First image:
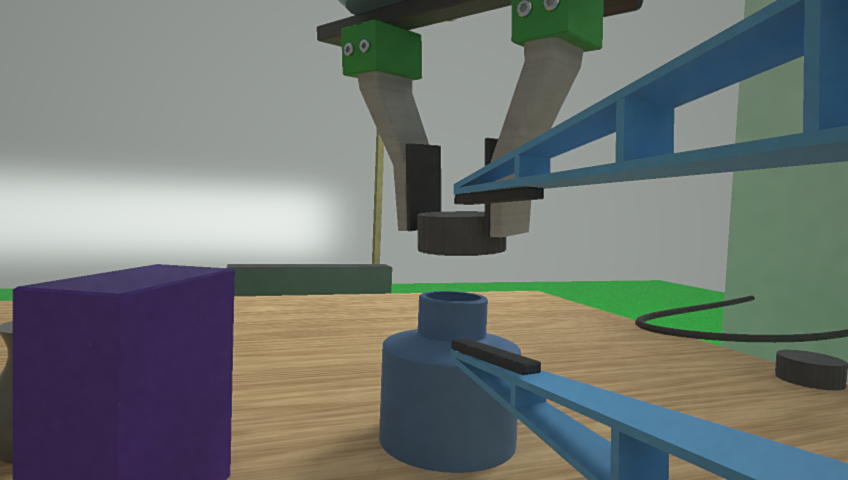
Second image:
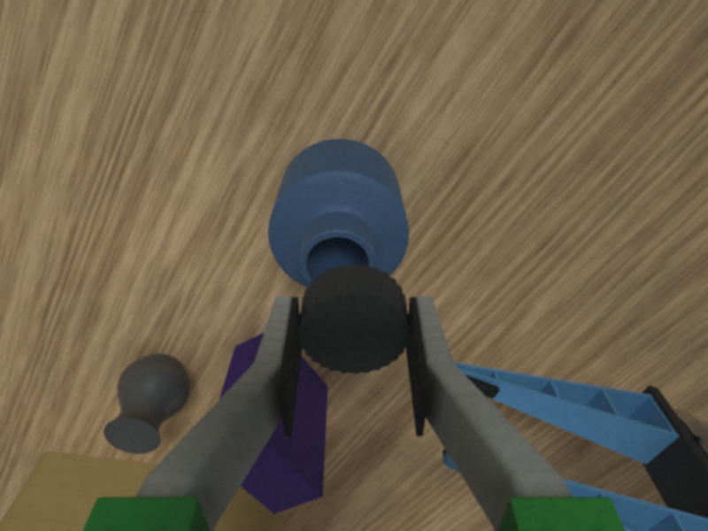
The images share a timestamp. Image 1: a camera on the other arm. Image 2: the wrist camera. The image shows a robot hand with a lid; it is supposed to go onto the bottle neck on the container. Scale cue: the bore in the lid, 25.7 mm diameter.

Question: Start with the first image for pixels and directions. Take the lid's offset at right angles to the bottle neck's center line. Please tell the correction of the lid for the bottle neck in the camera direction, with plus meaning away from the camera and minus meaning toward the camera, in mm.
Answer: +5.6 mm
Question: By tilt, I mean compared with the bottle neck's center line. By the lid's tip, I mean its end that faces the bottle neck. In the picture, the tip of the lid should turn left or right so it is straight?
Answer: left
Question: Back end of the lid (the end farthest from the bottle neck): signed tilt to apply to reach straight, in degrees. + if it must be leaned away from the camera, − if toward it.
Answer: 3°
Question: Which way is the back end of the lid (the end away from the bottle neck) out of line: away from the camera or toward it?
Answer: Toward it
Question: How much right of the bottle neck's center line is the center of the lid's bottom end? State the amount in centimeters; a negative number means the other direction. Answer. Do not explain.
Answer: 0.22
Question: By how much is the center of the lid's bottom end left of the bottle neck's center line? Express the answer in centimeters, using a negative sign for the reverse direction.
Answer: -0.22
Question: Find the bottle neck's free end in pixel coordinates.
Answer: (453, 296)
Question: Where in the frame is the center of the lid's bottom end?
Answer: (461, 249)
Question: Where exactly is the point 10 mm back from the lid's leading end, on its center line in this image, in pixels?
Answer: (461, 221)
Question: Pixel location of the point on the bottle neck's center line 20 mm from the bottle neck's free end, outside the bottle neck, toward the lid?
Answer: (455, 241)
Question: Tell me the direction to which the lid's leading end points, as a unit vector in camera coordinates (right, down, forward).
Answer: [0.02, 0.99, 0.10]
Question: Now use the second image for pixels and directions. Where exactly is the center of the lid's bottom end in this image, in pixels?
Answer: (354, 306)
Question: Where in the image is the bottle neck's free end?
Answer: (337, 264)
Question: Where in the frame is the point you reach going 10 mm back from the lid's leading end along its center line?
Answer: (354, 329)
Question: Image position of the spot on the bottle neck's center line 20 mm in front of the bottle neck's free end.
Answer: (336, 302)
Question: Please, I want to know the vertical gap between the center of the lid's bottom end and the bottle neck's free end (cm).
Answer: 1.74 cm
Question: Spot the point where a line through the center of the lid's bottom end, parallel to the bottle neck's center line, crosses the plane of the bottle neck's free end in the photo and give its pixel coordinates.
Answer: (353, 273)
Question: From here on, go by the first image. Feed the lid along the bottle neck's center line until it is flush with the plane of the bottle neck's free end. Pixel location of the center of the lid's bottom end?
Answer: (459, 299)
